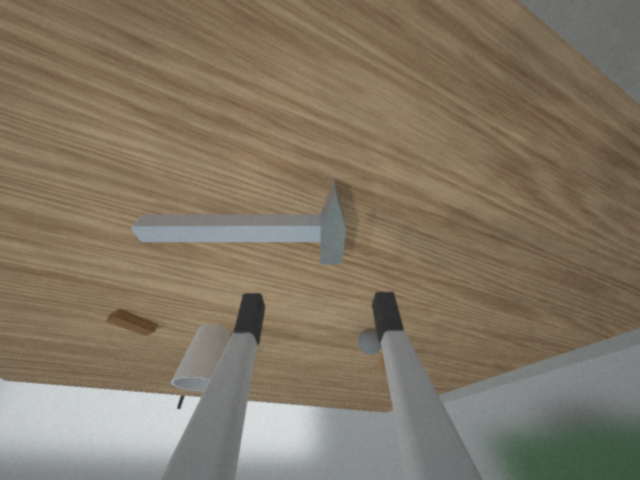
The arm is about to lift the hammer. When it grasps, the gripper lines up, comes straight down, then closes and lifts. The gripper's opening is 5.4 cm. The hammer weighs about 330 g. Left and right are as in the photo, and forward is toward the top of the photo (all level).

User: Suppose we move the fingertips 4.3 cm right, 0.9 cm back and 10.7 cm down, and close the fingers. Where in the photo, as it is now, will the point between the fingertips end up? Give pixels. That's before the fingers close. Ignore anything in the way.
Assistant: (368, 192)

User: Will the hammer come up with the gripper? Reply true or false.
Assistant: false
